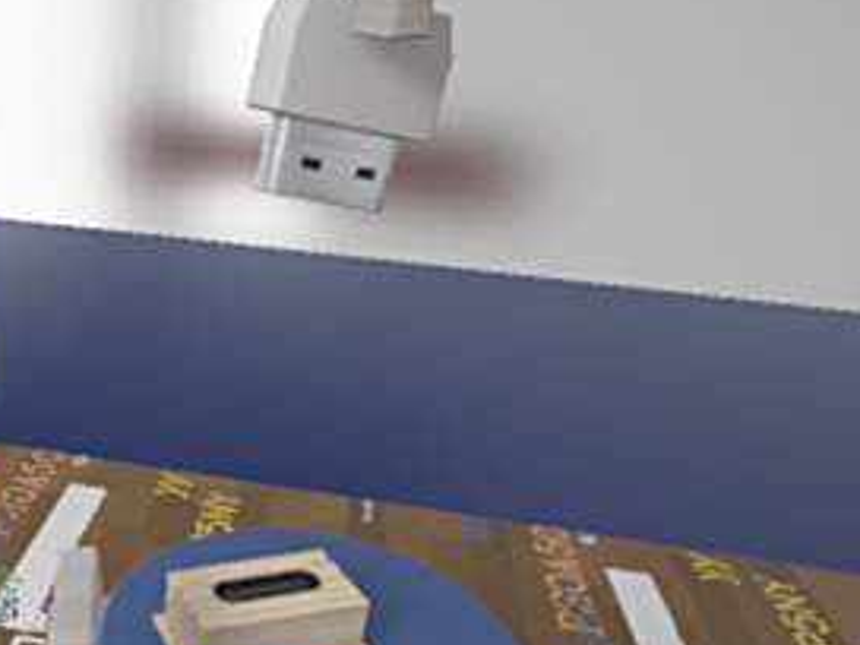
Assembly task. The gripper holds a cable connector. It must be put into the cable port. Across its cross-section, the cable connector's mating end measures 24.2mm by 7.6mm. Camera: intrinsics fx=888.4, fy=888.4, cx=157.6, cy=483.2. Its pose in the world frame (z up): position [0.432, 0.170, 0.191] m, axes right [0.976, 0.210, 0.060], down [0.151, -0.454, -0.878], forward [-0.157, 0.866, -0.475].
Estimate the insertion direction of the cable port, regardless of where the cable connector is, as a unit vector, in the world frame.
[0.00, 0.00, -1.00]
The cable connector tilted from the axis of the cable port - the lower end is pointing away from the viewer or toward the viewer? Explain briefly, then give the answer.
If it were straight, the cable connector would be seen about 80° from end-on
It's seen about 86° from end-on
Its top leans 86 - 80 = 6° away from the viewer, so its lower end points toward the viewer
So: Toward
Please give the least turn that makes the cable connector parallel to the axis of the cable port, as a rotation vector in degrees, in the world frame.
[6, -6, 0]
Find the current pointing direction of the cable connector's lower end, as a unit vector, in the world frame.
[-0.11, -0.11, -0.99]
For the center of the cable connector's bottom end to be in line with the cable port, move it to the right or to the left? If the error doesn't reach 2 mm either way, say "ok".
ok
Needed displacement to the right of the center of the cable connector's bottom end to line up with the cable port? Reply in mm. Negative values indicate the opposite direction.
+0.7
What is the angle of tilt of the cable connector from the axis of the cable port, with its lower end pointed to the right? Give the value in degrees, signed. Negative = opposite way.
-6
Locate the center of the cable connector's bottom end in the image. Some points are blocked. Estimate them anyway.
(318, 200)
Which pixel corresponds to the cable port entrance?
(267, 586)
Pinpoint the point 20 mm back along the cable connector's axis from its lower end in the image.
(350, 74)
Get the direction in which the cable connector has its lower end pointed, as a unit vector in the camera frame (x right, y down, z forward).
[-0.19, 0.90, 0.39]
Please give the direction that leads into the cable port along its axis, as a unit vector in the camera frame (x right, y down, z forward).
[-0.06, 0.88, 0.47]
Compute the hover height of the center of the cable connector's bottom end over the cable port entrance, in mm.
79.9 mm
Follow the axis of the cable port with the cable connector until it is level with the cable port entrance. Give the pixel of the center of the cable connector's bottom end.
(264, 583)
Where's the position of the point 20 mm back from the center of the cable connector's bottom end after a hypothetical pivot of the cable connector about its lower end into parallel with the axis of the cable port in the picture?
(336, 72)
